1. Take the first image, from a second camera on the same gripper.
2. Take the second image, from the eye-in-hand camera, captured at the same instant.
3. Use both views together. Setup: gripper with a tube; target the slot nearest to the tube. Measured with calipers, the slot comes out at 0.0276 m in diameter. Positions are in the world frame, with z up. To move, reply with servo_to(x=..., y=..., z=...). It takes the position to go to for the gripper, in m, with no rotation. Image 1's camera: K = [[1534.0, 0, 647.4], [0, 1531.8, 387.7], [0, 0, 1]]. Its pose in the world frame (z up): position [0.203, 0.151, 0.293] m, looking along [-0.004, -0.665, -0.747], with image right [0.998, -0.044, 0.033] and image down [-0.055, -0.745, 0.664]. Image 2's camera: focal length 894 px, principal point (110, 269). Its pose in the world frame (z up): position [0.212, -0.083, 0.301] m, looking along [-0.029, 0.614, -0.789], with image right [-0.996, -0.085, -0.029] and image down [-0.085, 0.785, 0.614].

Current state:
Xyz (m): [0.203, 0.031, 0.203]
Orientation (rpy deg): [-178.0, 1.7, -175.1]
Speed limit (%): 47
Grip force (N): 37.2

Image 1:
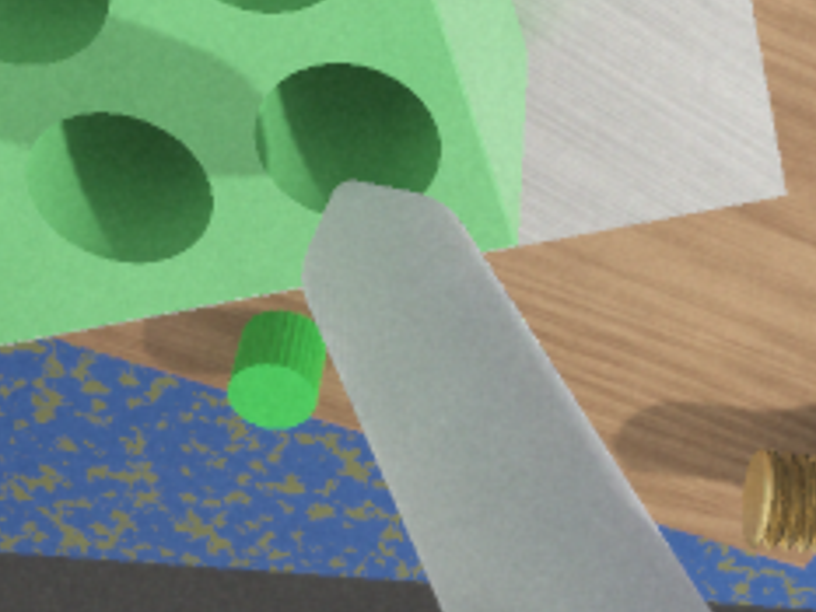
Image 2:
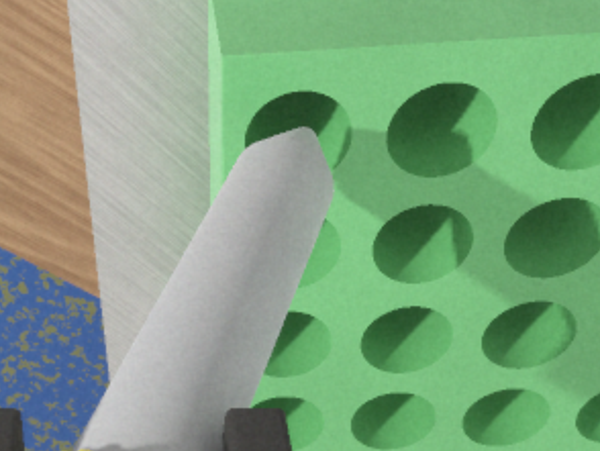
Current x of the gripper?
0.203
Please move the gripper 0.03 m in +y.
servo_to(x=0.203, y=0.061, z=0.203)
